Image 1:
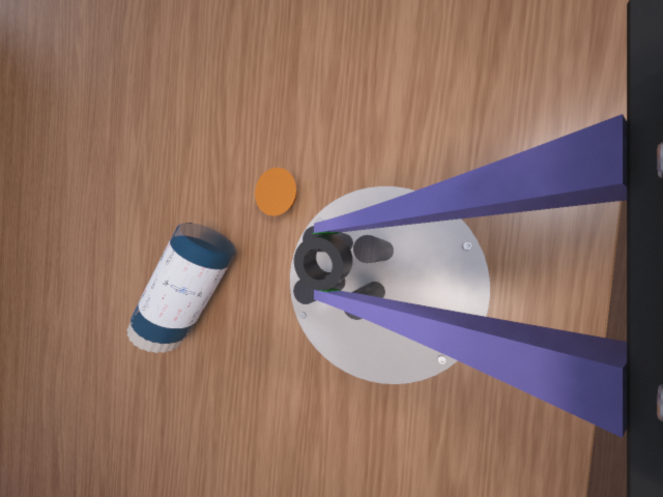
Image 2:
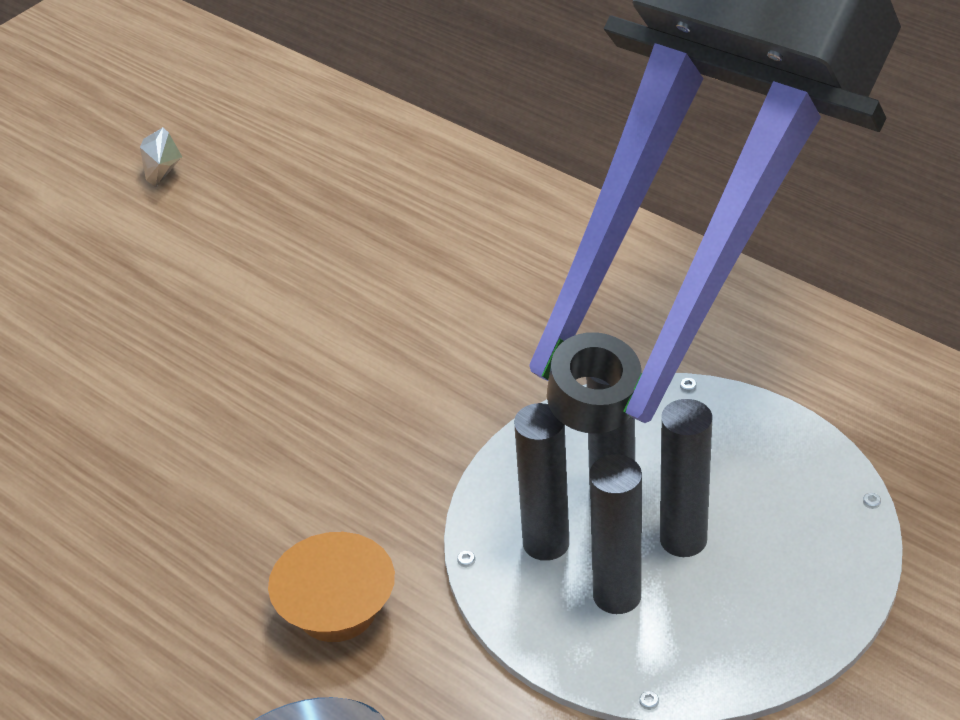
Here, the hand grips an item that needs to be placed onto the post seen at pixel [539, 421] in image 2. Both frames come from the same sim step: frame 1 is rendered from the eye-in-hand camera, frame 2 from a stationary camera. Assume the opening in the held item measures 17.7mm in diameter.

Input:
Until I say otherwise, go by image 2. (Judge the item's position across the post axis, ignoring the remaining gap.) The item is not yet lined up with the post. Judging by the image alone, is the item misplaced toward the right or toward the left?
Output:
Toward the right
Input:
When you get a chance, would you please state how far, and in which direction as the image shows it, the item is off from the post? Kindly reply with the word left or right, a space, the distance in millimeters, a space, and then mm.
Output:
right 17.8 mm
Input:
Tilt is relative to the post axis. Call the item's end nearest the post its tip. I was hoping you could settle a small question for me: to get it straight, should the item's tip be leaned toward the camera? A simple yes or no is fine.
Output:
Yes
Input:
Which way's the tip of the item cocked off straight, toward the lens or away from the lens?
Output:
Away
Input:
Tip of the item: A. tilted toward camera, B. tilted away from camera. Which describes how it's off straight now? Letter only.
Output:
B
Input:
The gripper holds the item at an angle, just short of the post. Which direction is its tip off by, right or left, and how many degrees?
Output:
Left, 7 degrees
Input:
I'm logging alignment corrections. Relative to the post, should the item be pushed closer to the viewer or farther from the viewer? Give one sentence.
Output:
It should be pushed closer to the viewer.
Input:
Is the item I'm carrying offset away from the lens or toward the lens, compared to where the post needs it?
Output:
It's offset away from the lens.
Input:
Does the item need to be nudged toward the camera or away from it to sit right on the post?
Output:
Toward it
